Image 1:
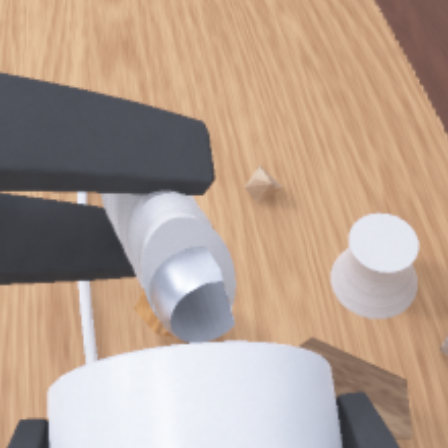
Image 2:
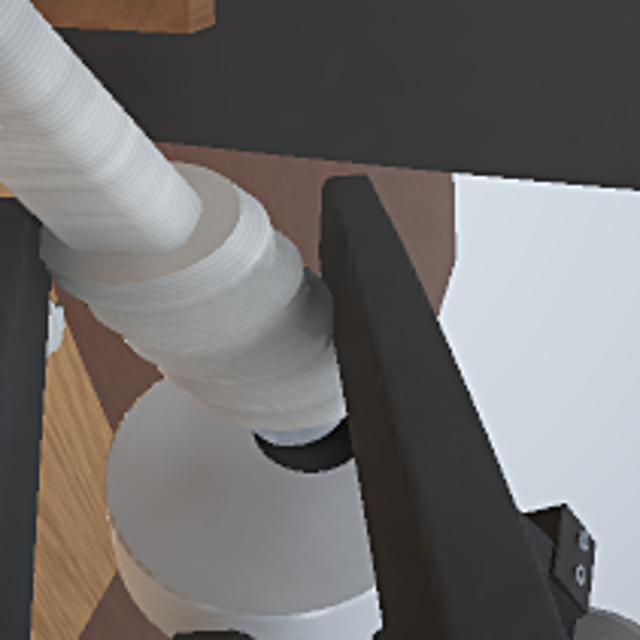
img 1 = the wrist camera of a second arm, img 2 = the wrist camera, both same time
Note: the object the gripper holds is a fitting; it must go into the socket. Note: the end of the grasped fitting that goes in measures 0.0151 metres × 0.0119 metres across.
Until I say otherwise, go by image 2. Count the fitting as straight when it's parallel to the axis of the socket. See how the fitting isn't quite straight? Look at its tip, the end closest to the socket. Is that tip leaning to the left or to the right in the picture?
Right
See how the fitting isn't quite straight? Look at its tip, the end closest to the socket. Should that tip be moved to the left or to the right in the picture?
Left
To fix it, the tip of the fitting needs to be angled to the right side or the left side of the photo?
It needs to be angled to the left side.
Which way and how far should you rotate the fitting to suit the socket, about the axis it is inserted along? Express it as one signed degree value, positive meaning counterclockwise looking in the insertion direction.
+8°
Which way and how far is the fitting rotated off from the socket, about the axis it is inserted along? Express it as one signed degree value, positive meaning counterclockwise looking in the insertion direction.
-8°
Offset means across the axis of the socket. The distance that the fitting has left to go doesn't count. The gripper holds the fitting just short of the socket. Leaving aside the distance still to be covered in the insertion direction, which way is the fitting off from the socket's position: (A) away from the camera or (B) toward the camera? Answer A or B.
B
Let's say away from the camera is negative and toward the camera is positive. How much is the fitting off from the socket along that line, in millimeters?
+4 mm
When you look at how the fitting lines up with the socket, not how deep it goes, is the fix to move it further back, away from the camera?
Yes
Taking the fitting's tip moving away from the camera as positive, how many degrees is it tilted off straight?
12°
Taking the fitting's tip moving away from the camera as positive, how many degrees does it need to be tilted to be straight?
-12°
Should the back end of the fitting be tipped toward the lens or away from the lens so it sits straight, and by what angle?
Away from the lens, 12°
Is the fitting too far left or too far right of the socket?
left
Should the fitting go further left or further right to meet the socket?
right
